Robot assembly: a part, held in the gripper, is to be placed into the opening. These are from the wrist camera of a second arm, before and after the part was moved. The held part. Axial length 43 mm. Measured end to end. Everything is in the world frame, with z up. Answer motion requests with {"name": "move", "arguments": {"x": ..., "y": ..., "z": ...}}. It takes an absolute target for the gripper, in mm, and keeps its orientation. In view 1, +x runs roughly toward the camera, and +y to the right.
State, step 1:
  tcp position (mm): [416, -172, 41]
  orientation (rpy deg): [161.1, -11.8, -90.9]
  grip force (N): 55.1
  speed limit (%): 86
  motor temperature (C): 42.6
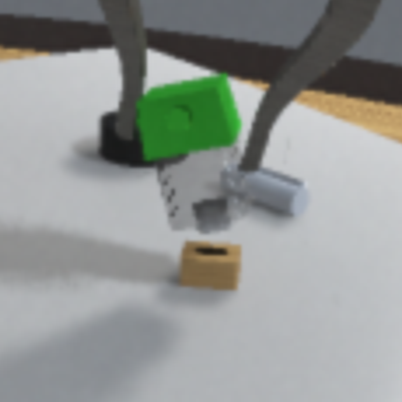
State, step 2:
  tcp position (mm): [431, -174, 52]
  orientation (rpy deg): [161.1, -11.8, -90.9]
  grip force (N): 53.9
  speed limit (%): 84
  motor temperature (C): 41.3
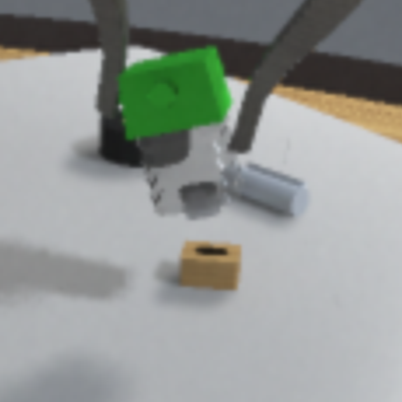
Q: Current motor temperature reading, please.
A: 41.3 C
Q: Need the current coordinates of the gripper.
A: [431, -174, 52]
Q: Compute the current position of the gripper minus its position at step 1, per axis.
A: [15, -2, 11]
